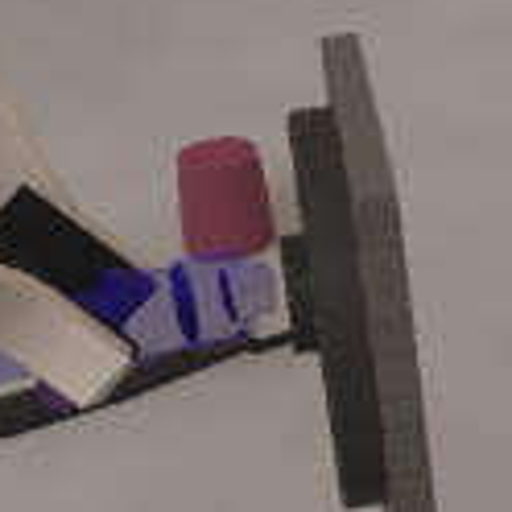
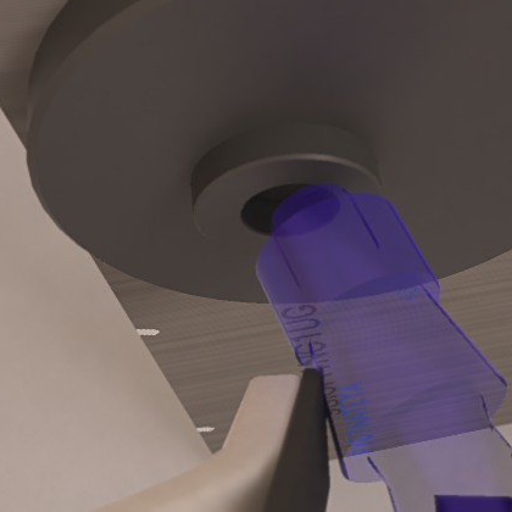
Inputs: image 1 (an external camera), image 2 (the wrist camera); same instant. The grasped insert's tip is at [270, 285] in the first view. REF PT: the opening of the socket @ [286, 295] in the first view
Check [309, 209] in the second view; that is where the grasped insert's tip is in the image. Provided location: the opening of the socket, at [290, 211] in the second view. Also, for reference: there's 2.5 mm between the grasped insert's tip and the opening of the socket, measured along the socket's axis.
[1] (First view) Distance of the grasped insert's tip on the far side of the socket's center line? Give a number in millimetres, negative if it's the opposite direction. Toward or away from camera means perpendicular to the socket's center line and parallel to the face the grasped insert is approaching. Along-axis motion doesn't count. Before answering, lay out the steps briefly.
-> The first view: tip at [270, 285], socket at [286, 295]
The second view: tip at [309, 209], socket at [290, 211]
Let g be the gap along the axis, d the offset away from the first view's camera, and s the offset downward in the first view
s ≈ -2.2 mm
In the first view it looks 2.5 mm out along the axis: 1.0 g = 2.5
In the second view it looks 2.1 mm across the axis (right is positive): -0.87 d + 0.5 s = 2.1
Solving: g = 2.5 mm, d = -3.7 mm
Answer: -3.7
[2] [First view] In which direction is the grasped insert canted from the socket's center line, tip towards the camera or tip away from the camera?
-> Away
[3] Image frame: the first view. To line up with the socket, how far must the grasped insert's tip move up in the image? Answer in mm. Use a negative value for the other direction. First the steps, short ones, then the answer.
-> Tip at [270, 285], socket at [286, 295]
Gap along the axis ≈ 2.5 mm
Pushed straight in, it lands at [284, 283]
Its miss has a component of 12.2 px up in the image
Scale that way ≈ 5.43 px/mm
Offset = 12.2 / 5.43 = 2.2 mm
Answer: -2.2
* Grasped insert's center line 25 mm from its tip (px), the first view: [140, 315]
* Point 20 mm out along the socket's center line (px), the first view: [178, 311]
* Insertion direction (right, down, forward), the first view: [0.99, -0.14, 0.07]
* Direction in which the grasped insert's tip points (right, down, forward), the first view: [0.92, -0.20, 0.34]
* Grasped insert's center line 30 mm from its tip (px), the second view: [425, 427]
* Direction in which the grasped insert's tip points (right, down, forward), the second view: [-0.49, -0.72, 0.49]
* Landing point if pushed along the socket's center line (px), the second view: [306, 191]
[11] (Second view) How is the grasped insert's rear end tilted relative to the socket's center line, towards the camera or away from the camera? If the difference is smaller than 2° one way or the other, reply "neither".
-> Towards
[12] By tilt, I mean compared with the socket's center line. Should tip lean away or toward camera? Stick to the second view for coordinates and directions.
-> toward
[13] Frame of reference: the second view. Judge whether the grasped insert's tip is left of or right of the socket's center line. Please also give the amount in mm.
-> Right, 2.1 mm
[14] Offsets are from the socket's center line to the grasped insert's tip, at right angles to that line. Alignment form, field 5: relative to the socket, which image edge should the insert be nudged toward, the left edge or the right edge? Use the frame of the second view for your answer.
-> Left edge
